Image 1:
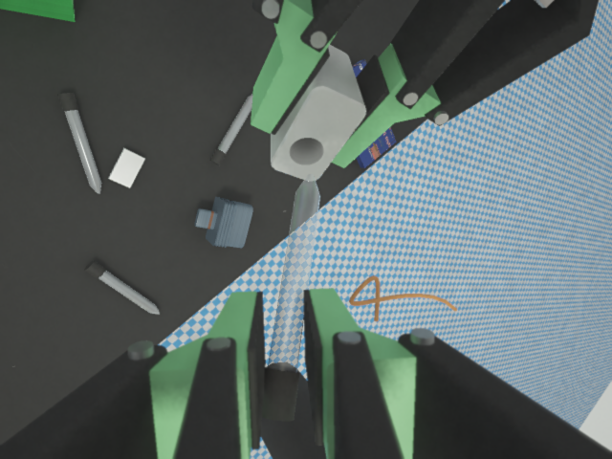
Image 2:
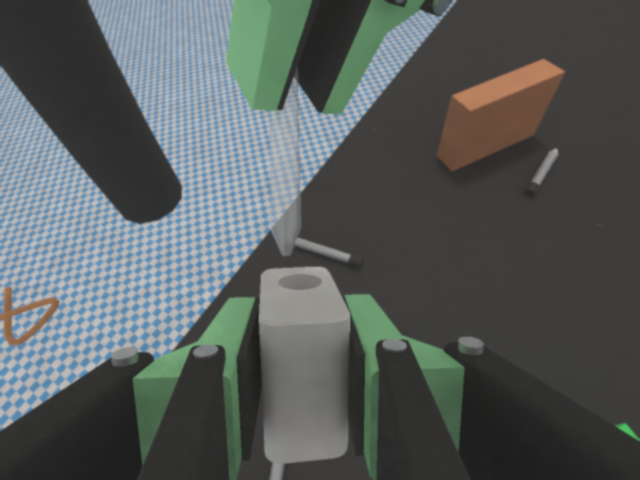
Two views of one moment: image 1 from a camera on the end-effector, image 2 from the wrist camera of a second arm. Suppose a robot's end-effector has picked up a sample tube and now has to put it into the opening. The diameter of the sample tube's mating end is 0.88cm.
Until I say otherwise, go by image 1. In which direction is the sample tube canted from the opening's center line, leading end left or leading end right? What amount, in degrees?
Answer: right, 13°
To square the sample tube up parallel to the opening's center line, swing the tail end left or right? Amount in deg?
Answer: right, 13°
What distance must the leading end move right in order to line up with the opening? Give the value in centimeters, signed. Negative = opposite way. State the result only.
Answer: -0.05
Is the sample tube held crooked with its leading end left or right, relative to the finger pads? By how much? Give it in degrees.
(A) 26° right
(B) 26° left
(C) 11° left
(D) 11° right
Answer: D
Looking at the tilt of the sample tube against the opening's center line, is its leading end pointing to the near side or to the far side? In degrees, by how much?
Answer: near side, 18°
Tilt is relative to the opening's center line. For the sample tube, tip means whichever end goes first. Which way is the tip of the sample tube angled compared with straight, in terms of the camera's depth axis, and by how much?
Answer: Toward the camera, 18°
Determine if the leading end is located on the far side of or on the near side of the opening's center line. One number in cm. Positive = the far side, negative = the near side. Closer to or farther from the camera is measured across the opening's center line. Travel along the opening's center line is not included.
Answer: +0.56
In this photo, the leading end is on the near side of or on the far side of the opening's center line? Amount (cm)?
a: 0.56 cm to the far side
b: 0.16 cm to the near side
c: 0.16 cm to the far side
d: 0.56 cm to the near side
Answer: a
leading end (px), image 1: x=310, y=175
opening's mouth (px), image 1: x=306, y=151
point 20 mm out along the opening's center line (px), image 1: x=311, y=191
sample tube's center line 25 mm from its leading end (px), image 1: x=301, y=240
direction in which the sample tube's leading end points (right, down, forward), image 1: [0.14, -0.93, 0.35]
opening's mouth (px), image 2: x=300, y=281
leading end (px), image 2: x=286, y=255
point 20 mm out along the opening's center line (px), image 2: x=299, y=211
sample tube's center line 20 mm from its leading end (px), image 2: x=285, y=188
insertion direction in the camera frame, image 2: [0.01, 0.97, 0.23]
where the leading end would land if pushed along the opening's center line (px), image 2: x=286, y=276
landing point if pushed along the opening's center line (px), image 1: x=309, y=163
